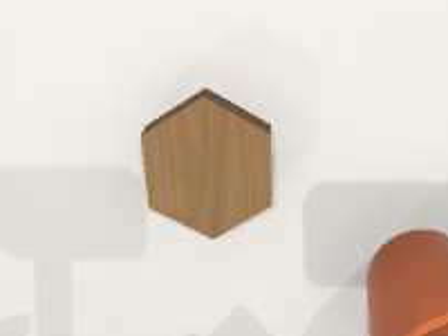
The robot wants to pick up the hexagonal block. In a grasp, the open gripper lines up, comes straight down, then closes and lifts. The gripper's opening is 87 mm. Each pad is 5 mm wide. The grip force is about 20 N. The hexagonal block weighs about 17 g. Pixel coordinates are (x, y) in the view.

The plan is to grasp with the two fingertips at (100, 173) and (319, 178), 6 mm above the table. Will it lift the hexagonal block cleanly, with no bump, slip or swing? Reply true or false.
true
